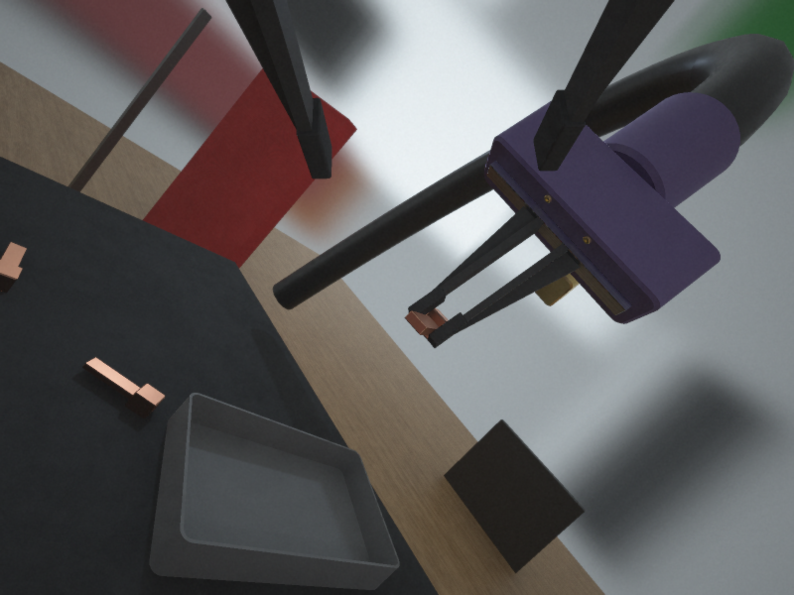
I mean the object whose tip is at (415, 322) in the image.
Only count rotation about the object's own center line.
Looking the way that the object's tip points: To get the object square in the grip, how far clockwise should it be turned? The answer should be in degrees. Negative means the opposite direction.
-5
